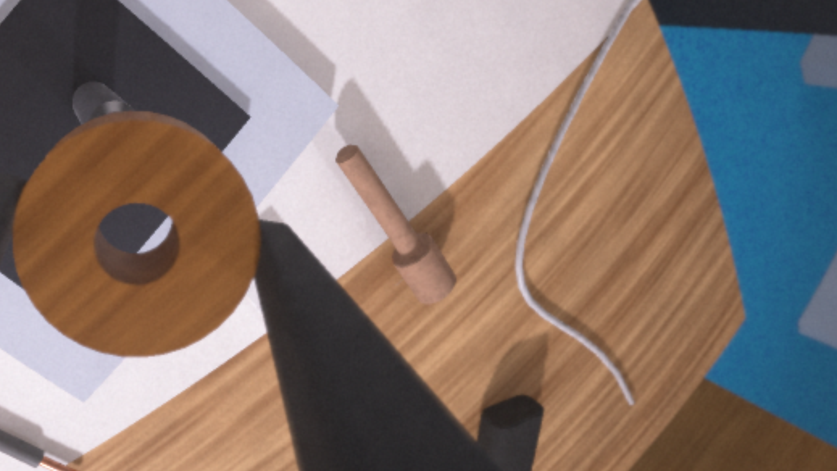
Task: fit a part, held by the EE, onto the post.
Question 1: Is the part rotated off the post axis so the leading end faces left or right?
Right
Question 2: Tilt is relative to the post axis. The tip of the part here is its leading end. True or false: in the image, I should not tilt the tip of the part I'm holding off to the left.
False
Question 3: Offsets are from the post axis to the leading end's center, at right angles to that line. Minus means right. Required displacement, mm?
-1.1 mm
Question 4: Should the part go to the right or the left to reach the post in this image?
The right
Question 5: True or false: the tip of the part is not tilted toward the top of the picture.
True
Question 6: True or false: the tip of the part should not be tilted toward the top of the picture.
False
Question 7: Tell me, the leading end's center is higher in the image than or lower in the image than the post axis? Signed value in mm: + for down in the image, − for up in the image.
9.9
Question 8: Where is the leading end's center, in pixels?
(135, 217)
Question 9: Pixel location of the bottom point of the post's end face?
(115, 147)
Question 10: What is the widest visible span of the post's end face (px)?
37 px
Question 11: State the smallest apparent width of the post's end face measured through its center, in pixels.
36 px
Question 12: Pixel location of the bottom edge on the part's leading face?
(135, 317)
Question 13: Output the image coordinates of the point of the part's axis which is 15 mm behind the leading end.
(136, 241)
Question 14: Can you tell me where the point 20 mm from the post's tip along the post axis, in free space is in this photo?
(129, 146)
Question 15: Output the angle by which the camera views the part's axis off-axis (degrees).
13.6°
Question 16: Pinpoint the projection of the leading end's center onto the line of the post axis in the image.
(141, 161)
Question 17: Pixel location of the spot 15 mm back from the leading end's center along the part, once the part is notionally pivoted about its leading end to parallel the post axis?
(151, 246)
